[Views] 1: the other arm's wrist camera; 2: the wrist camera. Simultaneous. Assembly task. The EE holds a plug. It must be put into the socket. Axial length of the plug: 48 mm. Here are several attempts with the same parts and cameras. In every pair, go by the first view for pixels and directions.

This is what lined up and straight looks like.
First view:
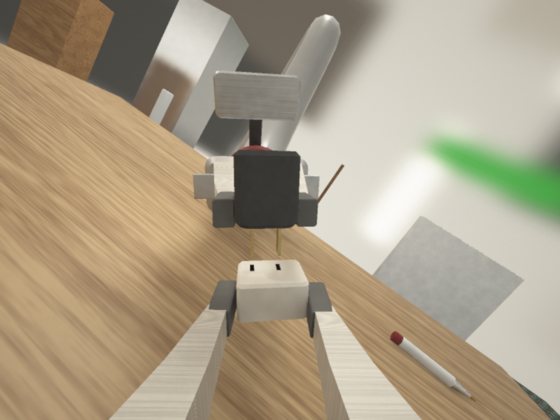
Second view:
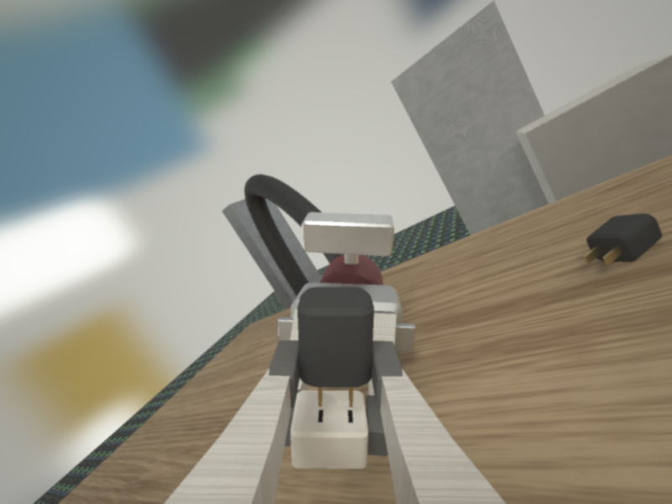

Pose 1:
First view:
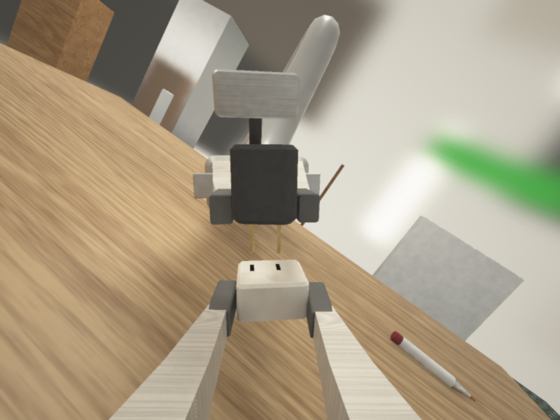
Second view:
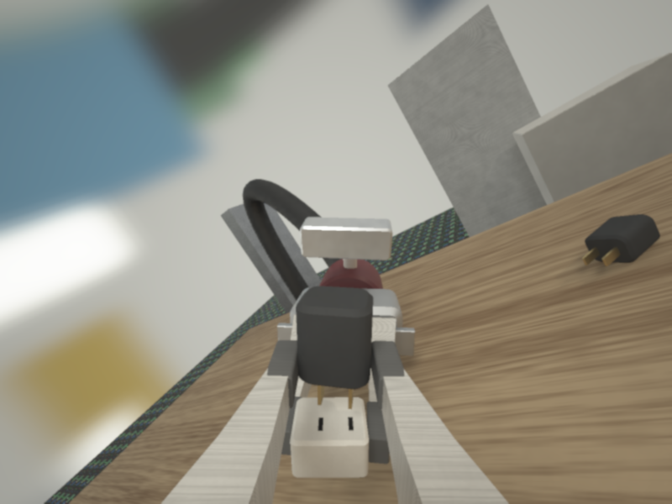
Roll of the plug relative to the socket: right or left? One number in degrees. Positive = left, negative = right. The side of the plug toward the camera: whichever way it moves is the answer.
+9
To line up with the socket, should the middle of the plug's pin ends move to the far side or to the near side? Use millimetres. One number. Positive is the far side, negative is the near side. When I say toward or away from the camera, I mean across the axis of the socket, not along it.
+2
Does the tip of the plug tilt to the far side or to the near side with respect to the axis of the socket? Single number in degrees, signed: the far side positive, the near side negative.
-1
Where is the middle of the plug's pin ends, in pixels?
(265, 250)
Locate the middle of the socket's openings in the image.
(265, 267)
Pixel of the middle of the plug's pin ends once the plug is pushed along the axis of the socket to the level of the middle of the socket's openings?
(265, 269)
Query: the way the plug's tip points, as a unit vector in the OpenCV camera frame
[-0.01, 0.98, 0.22]

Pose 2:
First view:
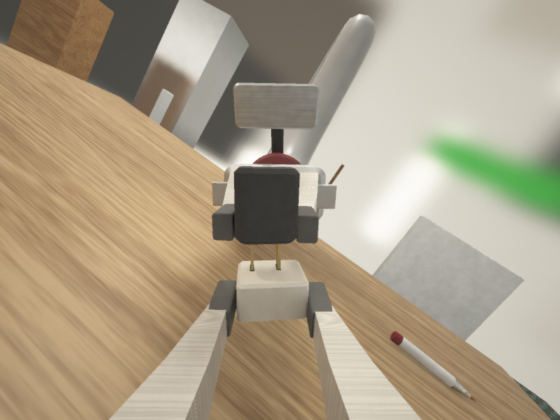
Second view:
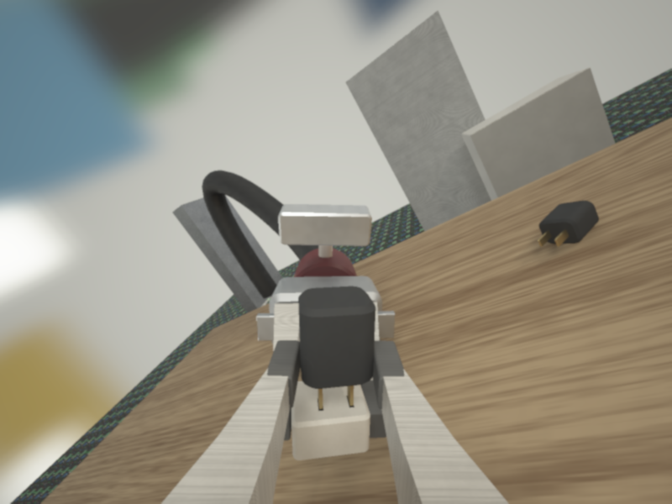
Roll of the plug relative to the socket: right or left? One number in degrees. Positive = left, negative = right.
0
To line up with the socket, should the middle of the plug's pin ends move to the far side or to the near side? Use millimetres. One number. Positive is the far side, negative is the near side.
0
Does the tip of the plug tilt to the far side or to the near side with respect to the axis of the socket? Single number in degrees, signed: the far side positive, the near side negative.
0
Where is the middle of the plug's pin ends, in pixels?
(265, 267)
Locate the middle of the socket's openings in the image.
(265, 267)
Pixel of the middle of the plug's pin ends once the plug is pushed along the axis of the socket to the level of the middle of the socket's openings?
(265, 267)
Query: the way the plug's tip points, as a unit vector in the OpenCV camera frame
[-0.02, 0.97, 0.23]
